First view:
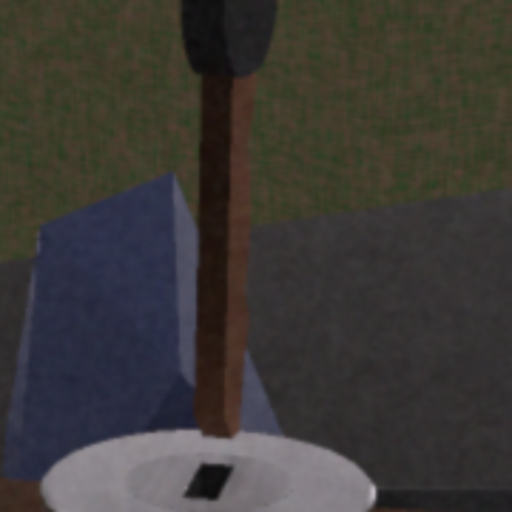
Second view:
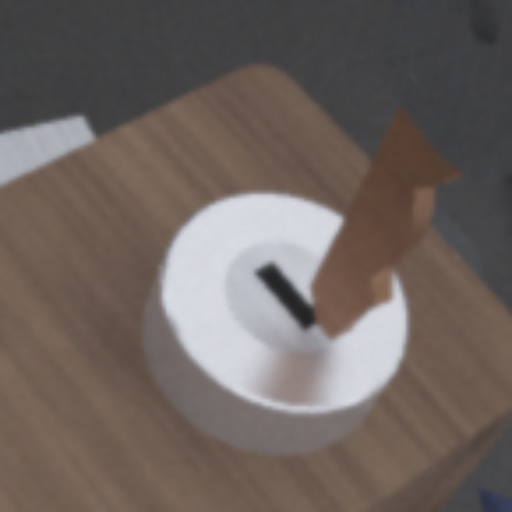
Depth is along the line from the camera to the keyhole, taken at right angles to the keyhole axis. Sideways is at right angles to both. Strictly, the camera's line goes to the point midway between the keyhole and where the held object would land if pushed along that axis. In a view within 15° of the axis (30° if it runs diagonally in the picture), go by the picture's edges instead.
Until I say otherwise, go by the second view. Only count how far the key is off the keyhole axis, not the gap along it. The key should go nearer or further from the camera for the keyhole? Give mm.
Further, 2.6 mm.
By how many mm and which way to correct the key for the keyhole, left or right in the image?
6.0 mm left
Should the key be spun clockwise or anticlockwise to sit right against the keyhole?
anticlockwise
